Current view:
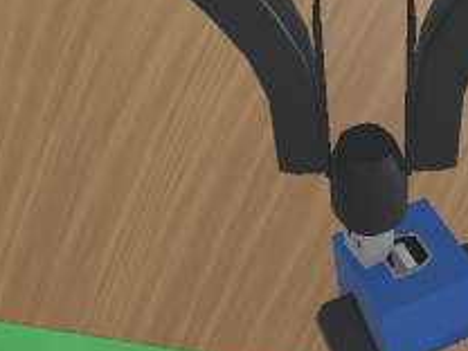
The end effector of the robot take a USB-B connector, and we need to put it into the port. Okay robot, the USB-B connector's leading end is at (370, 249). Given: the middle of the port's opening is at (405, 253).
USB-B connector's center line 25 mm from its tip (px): (367, 160)
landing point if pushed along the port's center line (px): (370, 250)

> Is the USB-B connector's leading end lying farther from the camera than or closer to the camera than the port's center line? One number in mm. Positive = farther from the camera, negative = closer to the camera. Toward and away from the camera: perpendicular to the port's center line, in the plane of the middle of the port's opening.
1.1

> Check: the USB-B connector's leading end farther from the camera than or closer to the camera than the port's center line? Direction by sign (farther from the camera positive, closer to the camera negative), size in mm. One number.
1.1

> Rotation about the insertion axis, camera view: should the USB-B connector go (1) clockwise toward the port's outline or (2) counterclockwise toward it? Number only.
1

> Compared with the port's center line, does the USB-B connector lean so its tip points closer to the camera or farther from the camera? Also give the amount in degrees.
closer, 2 degrees

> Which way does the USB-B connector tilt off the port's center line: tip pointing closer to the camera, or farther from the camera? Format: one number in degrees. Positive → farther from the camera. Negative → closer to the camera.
-2
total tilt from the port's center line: 2 degrees
